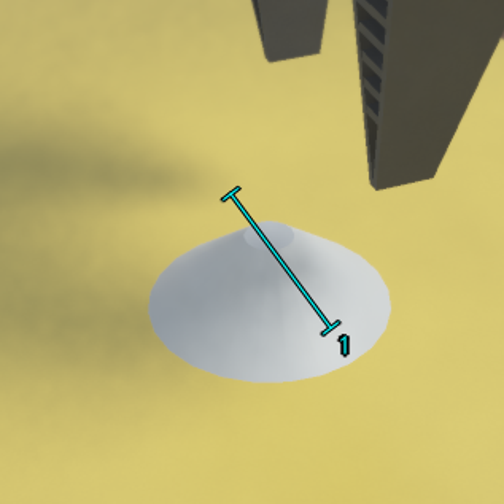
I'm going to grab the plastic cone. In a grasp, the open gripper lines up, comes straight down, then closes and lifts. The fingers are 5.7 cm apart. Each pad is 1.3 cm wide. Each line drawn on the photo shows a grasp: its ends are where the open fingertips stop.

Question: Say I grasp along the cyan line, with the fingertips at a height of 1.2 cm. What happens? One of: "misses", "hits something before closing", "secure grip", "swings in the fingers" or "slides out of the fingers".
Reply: slides out of the fingers
